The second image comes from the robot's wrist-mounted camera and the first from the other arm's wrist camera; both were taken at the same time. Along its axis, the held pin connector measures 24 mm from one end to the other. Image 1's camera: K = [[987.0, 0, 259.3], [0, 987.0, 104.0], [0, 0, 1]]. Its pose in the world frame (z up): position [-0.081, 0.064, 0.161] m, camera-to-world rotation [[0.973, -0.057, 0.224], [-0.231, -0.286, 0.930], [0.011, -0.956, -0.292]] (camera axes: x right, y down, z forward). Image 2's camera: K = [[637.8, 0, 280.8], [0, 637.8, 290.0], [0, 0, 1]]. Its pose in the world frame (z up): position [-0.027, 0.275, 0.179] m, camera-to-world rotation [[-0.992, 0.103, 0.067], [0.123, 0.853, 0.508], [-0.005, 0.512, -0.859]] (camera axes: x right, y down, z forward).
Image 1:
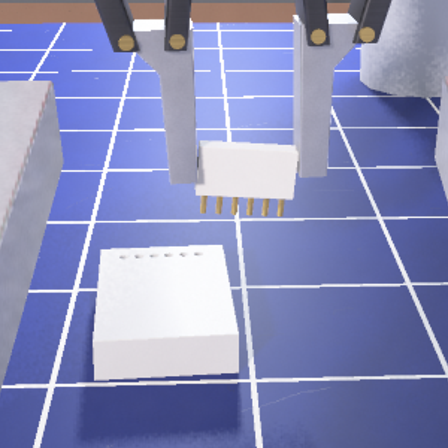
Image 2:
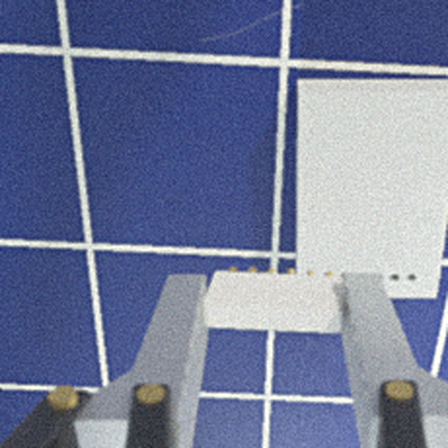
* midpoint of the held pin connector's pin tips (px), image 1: (241,213)
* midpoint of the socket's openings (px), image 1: (161,255)
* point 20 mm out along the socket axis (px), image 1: (160,201)
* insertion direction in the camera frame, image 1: [-0.01, 0.96, 0.29]
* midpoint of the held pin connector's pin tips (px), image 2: (281,271)
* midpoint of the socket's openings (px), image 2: (369,278)
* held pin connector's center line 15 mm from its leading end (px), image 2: (275,299)
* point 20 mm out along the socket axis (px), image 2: (377,314)
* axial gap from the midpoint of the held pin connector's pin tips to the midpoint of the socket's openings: 20 mm
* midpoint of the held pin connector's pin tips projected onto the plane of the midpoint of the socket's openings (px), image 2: (281,237)
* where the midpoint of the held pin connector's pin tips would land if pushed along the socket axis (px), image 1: (241,269)
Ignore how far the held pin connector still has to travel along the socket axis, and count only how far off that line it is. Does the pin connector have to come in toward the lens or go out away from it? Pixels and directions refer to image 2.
out
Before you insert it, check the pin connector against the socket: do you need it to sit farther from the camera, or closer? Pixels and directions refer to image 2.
Farther
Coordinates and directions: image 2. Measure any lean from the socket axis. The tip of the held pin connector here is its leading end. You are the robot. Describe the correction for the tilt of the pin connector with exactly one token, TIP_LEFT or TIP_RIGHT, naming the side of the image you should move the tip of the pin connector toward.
TIP_LEFT
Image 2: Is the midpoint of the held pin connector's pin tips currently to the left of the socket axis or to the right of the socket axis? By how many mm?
left, 24 mm
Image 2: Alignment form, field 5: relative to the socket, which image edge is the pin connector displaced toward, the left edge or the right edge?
Left edge
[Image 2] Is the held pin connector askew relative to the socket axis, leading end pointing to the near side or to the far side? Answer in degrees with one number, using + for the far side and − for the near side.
3
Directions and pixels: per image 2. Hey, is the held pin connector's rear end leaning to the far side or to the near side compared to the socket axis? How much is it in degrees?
near side, 3°
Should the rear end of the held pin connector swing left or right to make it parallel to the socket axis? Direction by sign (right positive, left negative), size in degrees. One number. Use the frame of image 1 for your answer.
-5
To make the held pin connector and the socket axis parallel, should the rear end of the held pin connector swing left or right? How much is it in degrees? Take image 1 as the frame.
left, 5°
